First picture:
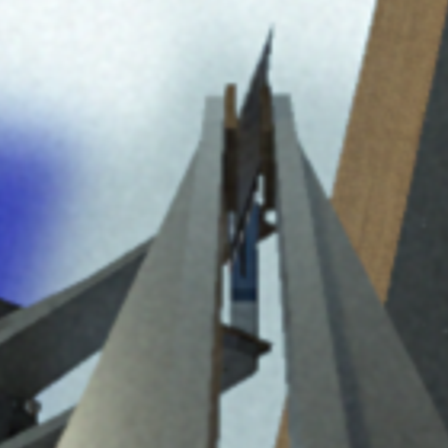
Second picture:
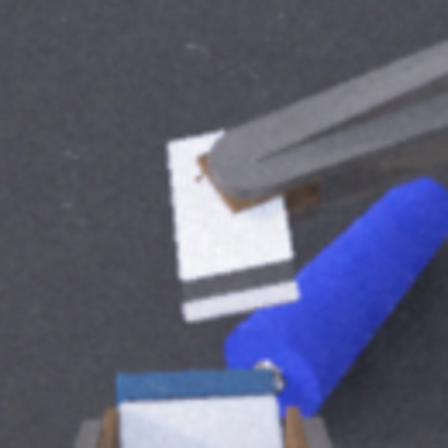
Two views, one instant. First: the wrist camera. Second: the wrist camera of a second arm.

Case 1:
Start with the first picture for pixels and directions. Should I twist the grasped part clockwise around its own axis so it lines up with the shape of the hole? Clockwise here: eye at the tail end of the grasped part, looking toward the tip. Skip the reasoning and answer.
No
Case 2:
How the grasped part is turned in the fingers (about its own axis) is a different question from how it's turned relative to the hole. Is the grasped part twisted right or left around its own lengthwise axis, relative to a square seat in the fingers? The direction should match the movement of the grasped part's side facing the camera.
Left
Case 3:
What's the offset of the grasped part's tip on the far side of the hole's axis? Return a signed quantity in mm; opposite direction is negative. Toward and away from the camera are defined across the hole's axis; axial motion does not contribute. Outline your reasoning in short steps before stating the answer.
The first picture: tip at [243, 231], hole at [243, 235]
The second picture: tip at [242, 311], hole at [194, 380]
Let g be the gap along the axis, d the offset away from the first picture's camera, and s the offset to the right in the first picture
s ≈ 0.0 mm
In the first picture it looks 0.8 mm out along the axis: 0.61 g + 0.79 d = 0.8
In the second picture it looks 11.8 mm out along the axis: 0.85 g + 0.06 d - 0.53 s = 11.8
Solving: g = 14.6 mm, d = -10.3 mm
Answer: -10.3
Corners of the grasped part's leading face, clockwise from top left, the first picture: [254, 191], [258, 192], [230, 273], [227, 272]
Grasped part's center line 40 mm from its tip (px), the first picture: [255, 90]
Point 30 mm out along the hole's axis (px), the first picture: [242, 140]
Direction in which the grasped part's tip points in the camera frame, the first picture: [-0.10, 0.73, 0.67]
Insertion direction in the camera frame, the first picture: [-0.05, 0.74, 0.67]
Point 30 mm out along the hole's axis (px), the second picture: [179, 246]
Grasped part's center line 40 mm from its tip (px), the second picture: [222, 157]
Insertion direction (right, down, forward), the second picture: [0.13, 0.84, -0.53]
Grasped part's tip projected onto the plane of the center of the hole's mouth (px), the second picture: [251, 378]
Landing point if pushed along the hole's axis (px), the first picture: [243, 274]
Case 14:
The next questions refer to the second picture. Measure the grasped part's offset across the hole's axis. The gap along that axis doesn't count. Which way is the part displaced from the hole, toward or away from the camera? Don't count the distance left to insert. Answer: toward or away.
away
